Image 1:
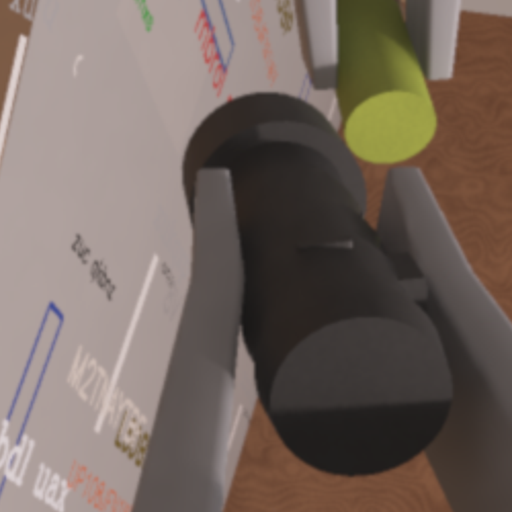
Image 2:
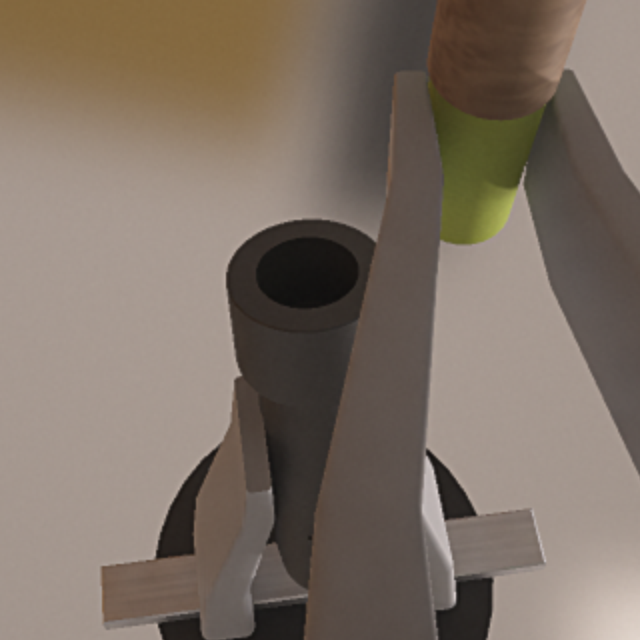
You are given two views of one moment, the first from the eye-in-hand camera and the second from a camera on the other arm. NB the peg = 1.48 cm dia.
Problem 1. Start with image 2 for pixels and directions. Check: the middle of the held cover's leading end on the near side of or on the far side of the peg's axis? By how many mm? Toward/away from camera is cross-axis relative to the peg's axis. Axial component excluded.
Near side, 8.7 mm
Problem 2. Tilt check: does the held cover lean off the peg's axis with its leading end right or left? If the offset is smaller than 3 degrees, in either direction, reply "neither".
Left
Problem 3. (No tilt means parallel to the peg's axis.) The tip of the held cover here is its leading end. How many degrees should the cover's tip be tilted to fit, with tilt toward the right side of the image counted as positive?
7°
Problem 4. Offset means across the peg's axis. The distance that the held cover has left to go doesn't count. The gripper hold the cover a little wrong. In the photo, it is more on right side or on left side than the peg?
Left side
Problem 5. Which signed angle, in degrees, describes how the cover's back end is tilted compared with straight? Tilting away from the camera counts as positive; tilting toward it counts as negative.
-20°
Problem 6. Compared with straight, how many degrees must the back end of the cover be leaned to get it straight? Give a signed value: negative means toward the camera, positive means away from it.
+20°
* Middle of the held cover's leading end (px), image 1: [262, 170]
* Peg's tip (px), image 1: [390, 128]
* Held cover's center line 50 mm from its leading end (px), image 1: [319, 303]
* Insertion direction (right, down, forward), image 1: [0.03, -0.68, 0.74]
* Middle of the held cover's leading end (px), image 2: [307, 271]
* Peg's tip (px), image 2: [459, 199]
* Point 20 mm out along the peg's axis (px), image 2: [443, 262]
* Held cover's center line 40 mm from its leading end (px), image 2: [319, 439]
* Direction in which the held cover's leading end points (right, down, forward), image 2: [-0.08, -0.81, -0.58]
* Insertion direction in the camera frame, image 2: [-0.02, -0.56, -0.83]
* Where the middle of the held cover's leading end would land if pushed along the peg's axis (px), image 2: [308, 229]
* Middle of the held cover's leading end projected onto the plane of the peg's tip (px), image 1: [255, 118]
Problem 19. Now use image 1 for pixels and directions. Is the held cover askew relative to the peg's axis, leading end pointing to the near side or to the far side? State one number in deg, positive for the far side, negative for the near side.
20
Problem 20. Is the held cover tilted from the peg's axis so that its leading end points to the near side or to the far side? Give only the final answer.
Far side
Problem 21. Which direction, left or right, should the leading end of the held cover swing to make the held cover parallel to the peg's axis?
Right
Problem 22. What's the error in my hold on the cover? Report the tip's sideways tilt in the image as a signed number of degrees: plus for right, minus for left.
-7°
